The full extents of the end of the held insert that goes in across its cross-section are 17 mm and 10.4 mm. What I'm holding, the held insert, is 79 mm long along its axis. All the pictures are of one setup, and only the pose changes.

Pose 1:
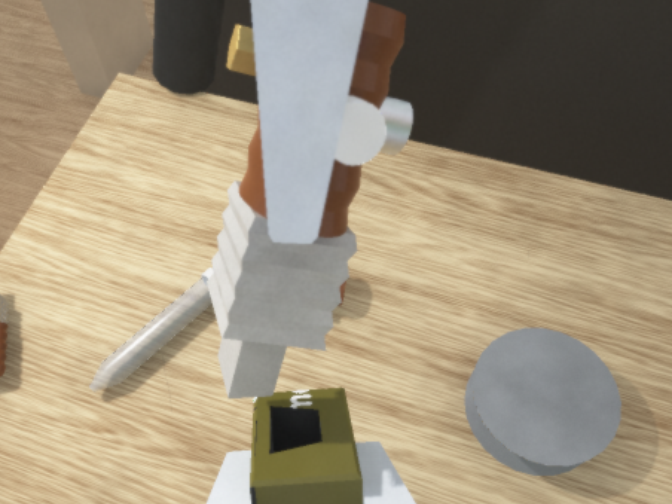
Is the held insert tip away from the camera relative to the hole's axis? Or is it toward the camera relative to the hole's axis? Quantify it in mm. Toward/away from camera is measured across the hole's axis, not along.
6 mm away

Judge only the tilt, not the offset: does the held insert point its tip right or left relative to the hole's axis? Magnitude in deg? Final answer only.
18° left

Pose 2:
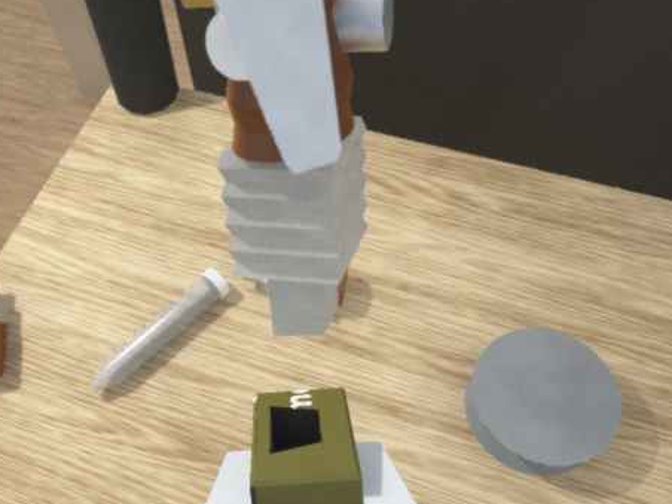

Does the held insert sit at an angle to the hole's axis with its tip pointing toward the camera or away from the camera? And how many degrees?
7° away

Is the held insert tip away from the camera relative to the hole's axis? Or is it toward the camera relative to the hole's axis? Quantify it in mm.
7 mm away

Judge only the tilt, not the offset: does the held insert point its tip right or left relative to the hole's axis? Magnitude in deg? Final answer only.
1° right

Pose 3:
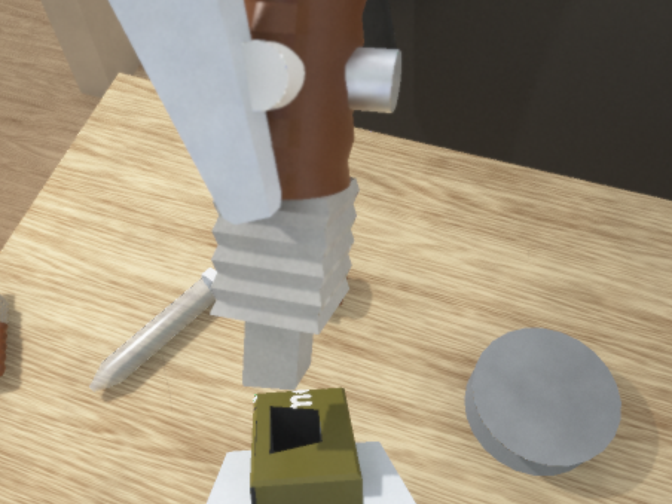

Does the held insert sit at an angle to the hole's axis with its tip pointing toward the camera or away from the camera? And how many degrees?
2° toward

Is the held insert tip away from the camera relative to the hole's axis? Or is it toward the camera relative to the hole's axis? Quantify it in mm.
0 mm

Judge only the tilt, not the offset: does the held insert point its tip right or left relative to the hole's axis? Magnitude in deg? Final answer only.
8° left

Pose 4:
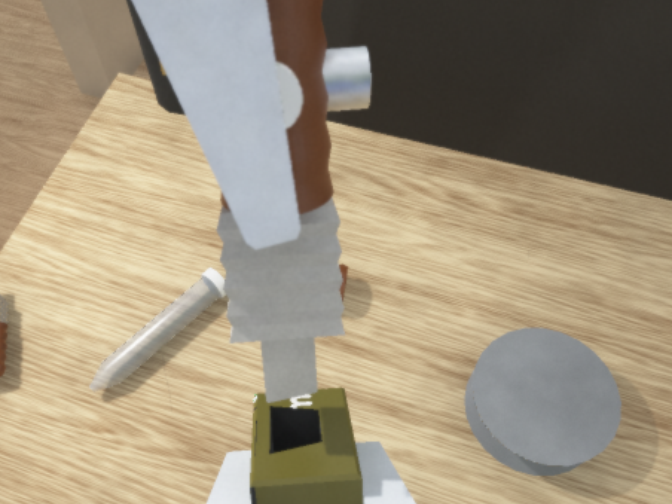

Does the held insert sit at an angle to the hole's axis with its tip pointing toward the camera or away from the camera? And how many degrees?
0°

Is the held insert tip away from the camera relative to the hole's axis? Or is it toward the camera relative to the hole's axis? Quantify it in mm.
0 mm

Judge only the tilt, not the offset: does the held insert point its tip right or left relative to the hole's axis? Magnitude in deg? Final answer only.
0°
